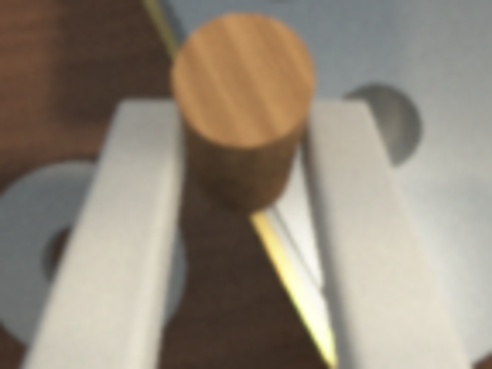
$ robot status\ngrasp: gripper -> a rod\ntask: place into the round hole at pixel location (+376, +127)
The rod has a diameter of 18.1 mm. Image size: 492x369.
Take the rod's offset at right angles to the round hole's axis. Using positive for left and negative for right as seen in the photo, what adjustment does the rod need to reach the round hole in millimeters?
-26.4 mm

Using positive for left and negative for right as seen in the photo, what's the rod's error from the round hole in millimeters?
+26.4 mm

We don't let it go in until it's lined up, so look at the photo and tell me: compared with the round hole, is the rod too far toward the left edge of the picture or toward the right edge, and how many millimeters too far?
Toward the left edge, 26.4 mm

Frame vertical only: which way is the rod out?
Toward the bottom

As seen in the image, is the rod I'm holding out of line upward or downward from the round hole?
downward
